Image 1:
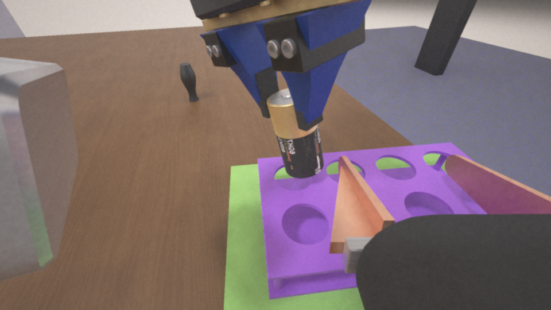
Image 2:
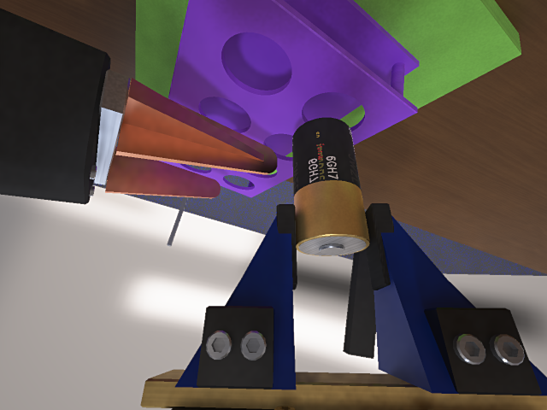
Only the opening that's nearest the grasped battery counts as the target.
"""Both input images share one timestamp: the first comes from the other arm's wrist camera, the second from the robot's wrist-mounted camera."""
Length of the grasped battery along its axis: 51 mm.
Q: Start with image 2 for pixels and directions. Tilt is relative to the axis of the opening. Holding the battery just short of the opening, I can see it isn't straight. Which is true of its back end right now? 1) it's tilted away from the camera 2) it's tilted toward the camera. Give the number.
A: 2

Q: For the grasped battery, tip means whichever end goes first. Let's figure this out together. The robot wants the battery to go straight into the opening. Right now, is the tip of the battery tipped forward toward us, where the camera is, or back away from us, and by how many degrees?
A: Back away from us, 7 degrees.

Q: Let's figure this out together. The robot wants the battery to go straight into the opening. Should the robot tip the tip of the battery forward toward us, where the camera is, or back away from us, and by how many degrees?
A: Forward toward us, 7 degrees.

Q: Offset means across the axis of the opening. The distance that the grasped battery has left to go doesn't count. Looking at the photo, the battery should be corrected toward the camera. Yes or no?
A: Yes

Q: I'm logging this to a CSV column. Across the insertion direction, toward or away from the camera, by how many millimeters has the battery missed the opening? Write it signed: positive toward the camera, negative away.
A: -6.8

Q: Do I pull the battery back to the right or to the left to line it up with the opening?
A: right

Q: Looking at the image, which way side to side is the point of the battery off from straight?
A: Left

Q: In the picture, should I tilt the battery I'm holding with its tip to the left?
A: No
